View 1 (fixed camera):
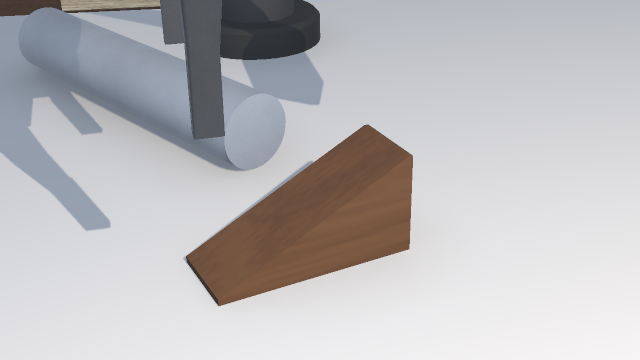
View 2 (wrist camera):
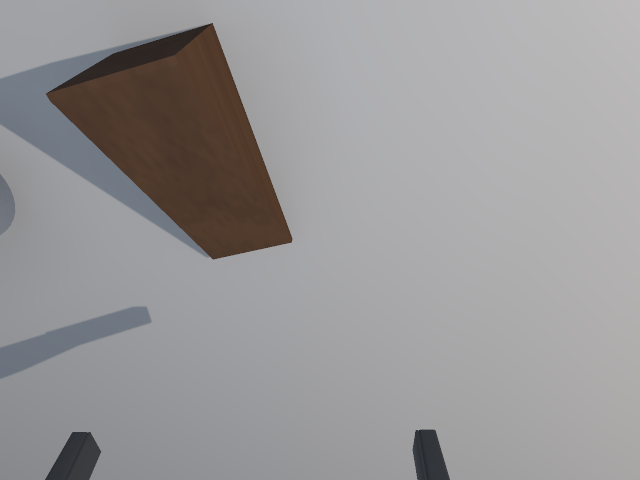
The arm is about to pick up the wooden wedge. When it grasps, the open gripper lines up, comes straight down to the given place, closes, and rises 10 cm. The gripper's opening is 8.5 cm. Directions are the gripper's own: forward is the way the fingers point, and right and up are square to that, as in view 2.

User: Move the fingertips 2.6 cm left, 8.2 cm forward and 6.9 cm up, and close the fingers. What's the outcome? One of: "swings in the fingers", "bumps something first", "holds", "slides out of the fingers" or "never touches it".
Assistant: holds

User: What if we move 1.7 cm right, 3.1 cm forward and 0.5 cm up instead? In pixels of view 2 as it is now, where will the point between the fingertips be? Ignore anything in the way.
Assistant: [318, 338]

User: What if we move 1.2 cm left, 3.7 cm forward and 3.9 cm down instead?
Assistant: [247, 409]
